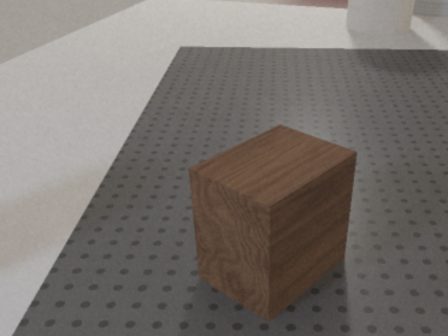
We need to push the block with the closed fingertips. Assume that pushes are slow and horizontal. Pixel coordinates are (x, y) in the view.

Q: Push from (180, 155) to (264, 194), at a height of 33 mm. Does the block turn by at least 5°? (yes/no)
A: no
